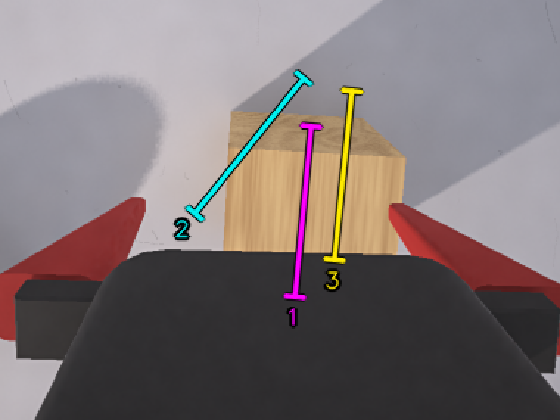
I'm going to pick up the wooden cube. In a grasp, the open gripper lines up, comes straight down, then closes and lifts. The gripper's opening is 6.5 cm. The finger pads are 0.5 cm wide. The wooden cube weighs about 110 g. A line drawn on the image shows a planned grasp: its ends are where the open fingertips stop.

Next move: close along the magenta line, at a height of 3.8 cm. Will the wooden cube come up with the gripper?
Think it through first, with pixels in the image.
Open fingertips: [295, 296] and [311, 126]
Way in: clear.
The fingers overlap it by 1.9 cm from their tips.
Width at the pads: 5.6 cm
Once gripped, the pads press on it head-on.
Weight: about 110 g
Center of mass: [300, 203], 0.2 cm horizontally from the middle of where it's gripped
The pads can hold that.
Answer: Yes.
